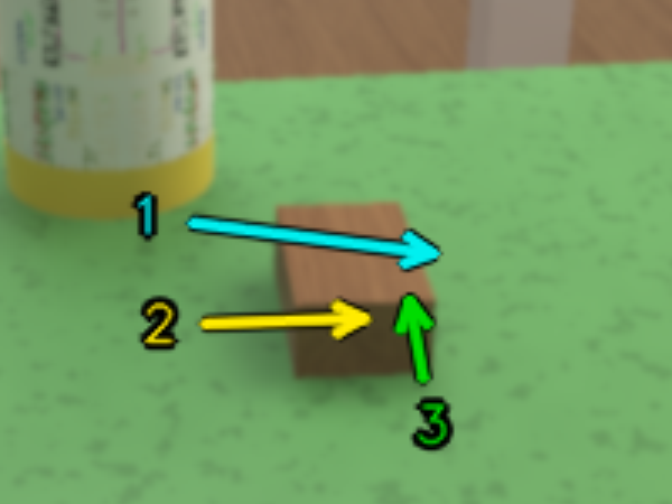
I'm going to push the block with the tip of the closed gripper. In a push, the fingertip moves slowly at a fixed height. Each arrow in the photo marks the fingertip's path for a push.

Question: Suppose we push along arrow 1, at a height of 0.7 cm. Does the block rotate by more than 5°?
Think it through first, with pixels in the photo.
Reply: The push goes from [192, 223] to [432, 253].
In the photo, it goes mostly right.
The center of mass is at [349, 285]. Projected to the push's height, it's at [349, 293].
The push's line passes above the center of mass.
Pushing right, above the center of mass, turns it clockwise.
Answer: Yes
